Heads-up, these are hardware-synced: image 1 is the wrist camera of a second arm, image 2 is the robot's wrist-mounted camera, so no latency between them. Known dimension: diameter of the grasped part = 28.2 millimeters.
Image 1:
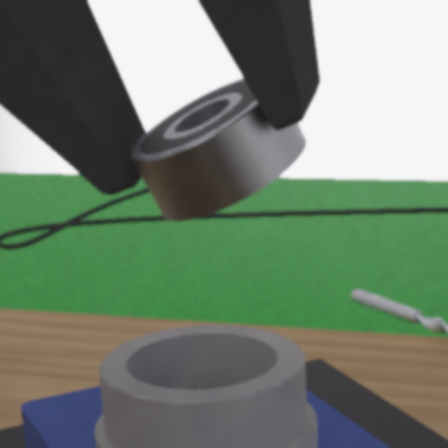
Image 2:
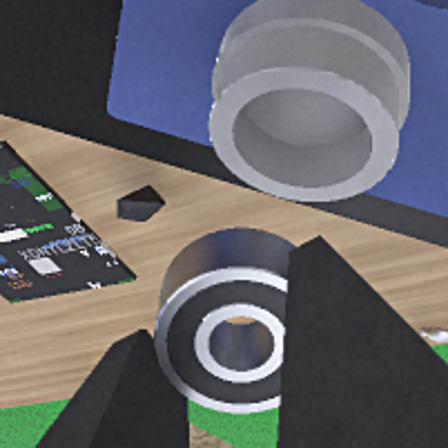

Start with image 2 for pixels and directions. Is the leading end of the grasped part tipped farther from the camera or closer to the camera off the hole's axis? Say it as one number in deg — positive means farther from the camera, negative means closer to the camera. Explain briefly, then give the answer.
If it were straight, the grasped part would be seen about 59° from end-on
It's seen about 36° from end-on
Its tail end leans 59 - 36 = 23° closer to the camera, so its leading end points farther from the camera
Final answer: 23

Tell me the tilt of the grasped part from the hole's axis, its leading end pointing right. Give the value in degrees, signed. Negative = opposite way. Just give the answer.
-8

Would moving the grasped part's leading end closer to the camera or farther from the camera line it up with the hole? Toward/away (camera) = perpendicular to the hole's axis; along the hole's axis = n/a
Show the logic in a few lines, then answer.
Image 2: leading end at (240, 298), hole at (301, 141)
Image 1: leading end at (233, 176), hole at (201, 359)
Let g be the gap along the axis, d the offset away from image 2's camera, and s the offset to the right in image 2
s ≈ -5.9 mm
In image 2 it looks 28.8 mm out along the axis: 0.72 g + 0.69 d + 0.02 s = 28.8
In image 1 it looks 7.5 mm across the axis (right is positive): 0.86 d - 0.52 s = 7.5
Solving: g = 35.2 mm, d = 5.2 mm
Final answer: Closer
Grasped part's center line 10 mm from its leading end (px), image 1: (207, 126)
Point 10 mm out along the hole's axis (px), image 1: (198, 309)
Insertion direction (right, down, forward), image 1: [0.06, 0.92, 0.38]
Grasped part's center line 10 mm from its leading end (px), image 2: (241, 336)
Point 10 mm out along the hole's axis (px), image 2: (295, 178)
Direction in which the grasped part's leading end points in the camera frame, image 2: [0.00, -0.34, 0.94]
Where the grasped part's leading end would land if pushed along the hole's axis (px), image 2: (270, 152)
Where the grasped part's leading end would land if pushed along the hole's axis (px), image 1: (241, 361)
